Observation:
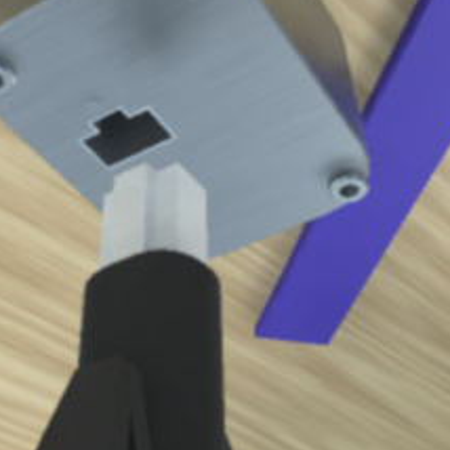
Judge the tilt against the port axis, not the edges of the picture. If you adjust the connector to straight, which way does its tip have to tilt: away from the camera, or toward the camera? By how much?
Away from the camera, 2 degrees

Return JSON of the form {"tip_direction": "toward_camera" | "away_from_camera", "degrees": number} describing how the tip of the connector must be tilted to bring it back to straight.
{"tip_direction": "away_from_camera", "degrees": 2}

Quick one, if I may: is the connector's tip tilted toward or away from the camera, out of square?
Toward

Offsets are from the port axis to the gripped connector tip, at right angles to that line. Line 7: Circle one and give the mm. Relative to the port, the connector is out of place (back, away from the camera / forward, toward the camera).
Forward, toward the camera, 7 mm

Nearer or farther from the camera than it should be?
nearer

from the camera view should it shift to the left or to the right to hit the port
to the left

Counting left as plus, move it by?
4 mm
